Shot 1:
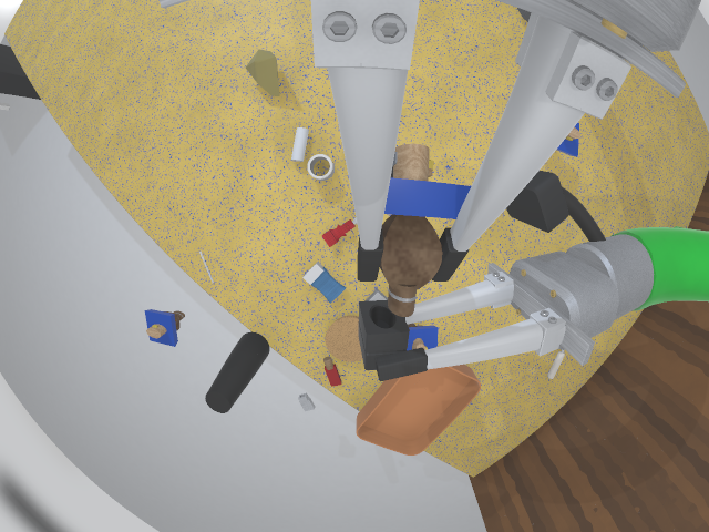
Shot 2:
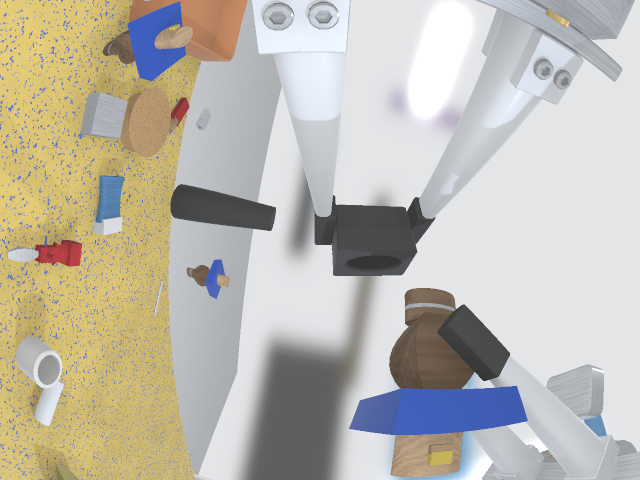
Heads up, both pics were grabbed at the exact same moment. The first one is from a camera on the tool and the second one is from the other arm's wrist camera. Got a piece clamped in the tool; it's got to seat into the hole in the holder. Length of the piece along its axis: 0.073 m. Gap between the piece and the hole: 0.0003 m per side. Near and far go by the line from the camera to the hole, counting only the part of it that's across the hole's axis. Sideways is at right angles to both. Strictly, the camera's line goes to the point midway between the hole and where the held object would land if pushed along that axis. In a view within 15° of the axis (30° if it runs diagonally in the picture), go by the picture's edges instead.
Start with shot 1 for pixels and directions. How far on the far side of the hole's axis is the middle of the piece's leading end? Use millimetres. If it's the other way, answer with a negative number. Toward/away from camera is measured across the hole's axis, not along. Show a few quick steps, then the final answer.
Shot 1: tip at [400, 307], hole at [382, 315]
Shot 2: tip at [430, 295], hole at [373, 264]
Let g be the gap along the axis, d the offset away from shot 1's camera, and s the offset to the right in shot 1
s ≈ 8.9 mm
In shot 1 it looks 4.0 mm out along the axis: 0.85 g + 0.52 d - 0.02 s = 4.0
In shot 2 it looks 22.8 mm across the axis (right is positive): -0.86 d + 0.51 s = 22.8
Solving: g = 17.9 mm, d = -21.2 mm
Answer: -21.2
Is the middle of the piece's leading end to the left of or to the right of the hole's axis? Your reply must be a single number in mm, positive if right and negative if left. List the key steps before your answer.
Tip at [400, 307], hole at [382, 315]
Gap along the axis ≈ 17.8 mm
Pushed straight in, it lands at [397, 338]
Its miss has a component of 16.7 px right
Scale that way ≈ 1.87 px/mm
Offset = 16.7 / 1.87 = 8.9 mm
Answer: +8.9
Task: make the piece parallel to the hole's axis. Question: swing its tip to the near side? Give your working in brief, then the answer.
If it were straight, the piece would be seen about 60° from end-on
It's seen about 70° from end-on
Its rear end leans 70 - 60 = 10° to the far side, so its tip points to the near side
Answer: no
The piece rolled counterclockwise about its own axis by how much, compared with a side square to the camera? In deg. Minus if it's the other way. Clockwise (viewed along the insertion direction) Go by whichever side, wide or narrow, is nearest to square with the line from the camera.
+12
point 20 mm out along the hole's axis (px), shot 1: [384, 283]
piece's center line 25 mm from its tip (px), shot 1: [405, 255]
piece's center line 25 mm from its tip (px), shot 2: [433, 351]
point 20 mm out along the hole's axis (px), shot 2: [379, 305]
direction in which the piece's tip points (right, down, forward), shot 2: [0.16, -0.78, 0.61]
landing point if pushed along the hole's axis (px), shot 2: [422, 259]
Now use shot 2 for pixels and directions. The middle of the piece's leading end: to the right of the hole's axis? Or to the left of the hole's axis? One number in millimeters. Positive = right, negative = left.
+22.4
